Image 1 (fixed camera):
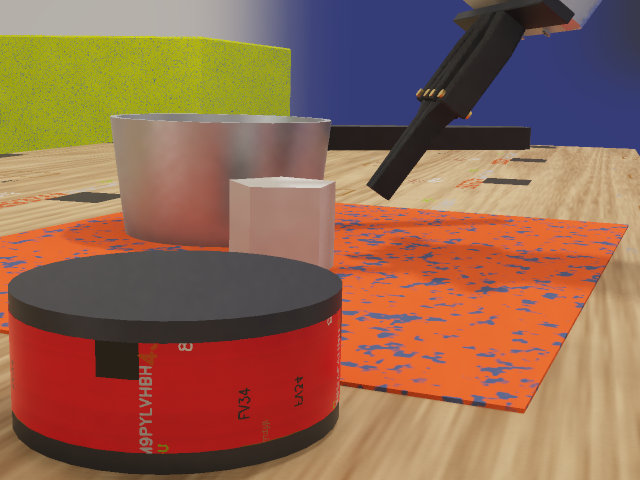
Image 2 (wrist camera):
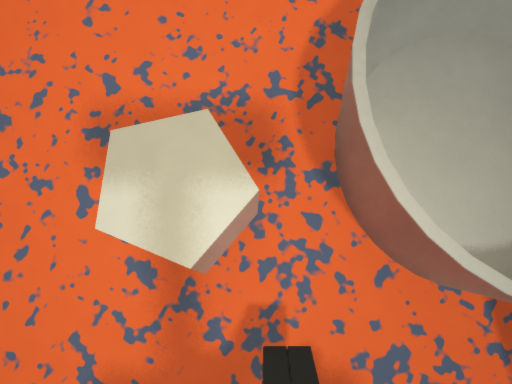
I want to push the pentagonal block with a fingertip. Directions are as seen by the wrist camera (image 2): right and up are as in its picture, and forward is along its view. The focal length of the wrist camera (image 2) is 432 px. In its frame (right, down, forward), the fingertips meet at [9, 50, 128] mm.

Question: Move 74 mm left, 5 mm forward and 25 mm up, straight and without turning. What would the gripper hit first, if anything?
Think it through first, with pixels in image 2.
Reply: Path of the gripper's tip: [286, 361] to [46, 273]
Height above the table: 32 mm to 32 mm
Nothing is in the way.
Answer: Nothing
